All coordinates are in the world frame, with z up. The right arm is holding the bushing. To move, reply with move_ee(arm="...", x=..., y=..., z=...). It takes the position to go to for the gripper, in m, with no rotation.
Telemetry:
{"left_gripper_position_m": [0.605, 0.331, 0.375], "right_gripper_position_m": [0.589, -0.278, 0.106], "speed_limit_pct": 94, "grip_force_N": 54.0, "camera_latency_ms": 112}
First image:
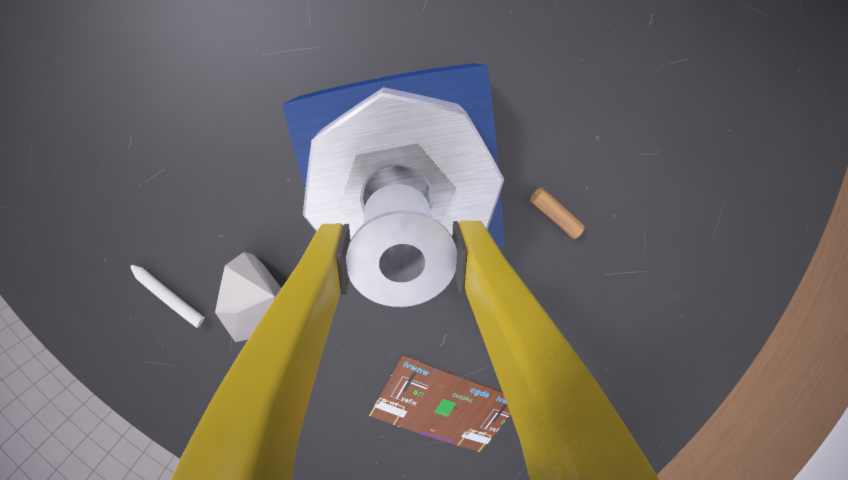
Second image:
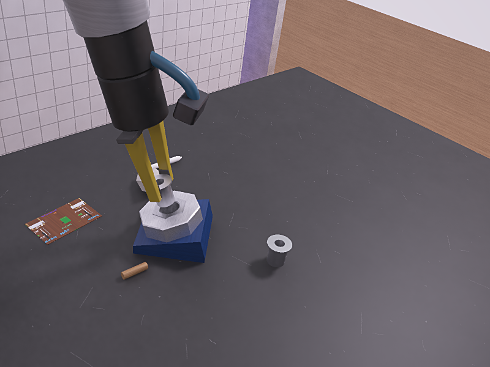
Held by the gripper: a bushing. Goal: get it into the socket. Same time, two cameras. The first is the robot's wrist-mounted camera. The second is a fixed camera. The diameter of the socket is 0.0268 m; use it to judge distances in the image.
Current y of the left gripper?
0.331
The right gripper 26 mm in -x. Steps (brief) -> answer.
Now at [0.589, -0.278, 0.106]
Move by [-0.026, 0.000, 0.000]
x: 0.589 - 0.026 = 0.563
y: -0.278 + 0.000 = -0.278
z: 0.106 + 0.000 = 0.106
Answer: move_ee(arm="right", x=0.563, y=-0.278, z=0.106)
